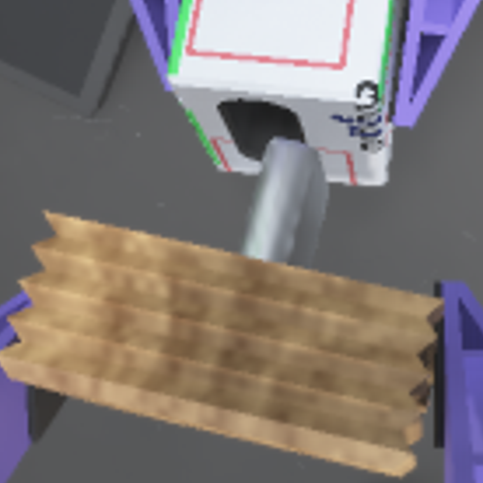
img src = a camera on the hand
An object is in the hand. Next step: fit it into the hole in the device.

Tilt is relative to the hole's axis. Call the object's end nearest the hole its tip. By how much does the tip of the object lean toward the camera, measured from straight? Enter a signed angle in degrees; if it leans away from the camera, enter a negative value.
2.3°
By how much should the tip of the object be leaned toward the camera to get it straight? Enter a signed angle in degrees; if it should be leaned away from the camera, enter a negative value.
-2.3°
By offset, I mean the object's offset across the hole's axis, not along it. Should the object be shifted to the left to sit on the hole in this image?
Yes
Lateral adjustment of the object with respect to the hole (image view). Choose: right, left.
Left
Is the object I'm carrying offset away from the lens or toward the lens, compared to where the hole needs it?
It's offset toward the lens.
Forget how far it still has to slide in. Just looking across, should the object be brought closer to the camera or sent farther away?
farther away
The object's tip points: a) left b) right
b
